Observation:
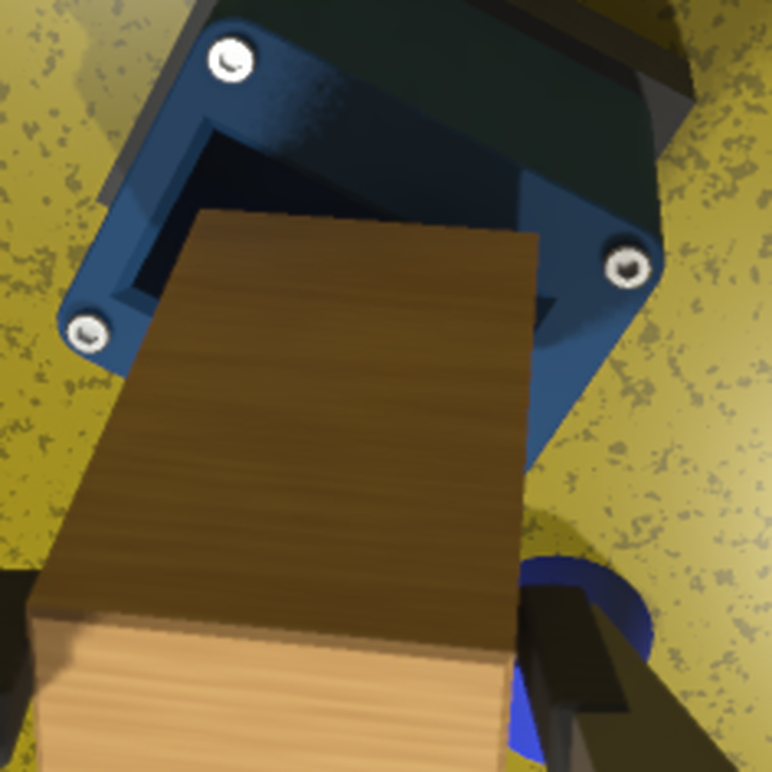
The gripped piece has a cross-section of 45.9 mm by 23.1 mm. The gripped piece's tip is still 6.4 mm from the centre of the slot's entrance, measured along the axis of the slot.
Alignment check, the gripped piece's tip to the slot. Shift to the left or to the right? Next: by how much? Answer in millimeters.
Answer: 4.8 mm left
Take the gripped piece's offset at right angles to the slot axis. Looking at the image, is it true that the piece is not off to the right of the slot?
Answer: No
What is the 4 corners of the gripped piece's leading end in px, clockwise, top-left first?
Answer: (208, 212), (532, 235), (522, 372), (209, 347)
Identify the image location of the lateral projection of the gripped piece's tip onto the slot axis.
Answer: (324, 319)
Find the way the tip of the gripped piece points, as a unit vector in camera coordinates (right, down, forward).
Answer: [0.14, -0.43, 0.89]
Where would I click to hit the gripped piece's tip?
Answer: (366, 293)
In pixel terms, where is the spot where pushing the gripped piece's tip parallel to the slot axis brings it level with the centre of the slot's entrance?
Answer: (371, 271)
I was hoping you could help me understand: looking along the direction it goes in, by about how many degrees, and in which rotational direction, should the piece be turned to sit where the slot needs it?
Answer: 26° clockwise
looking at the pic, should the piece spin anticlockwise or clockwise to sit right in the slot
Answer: clockwise
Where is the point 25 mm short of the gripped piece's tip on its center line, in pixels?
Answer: (344, 387)
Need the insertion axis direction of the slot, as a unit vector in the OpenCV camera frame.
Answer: [0.13, -0.42, 0.90]
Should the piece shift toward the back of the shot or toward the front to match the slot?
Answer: Toward the back
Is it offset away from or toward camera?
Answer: Toward
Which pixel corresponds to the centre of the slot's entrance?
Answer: (329, 297)
